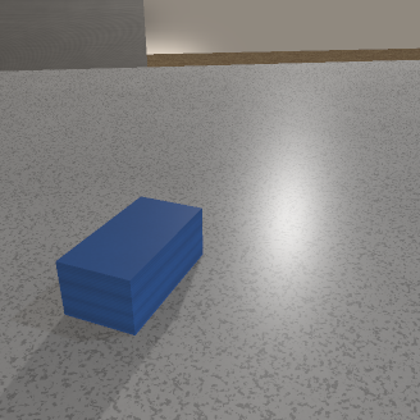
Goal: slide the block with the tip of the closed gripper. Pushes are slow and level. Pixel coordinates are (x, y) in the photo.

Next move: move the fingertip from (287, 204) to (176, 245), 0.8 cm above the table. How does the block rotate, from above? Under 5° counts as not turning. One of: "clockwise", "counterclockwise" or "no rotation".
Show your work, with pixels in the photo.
In the photo, it goes mostly left.
The center of mass is at (138, 257).
The push's line passes through the center of mass.
Pushing left, through the center of mass, slides it with almost no turn.
Answer: no rotation
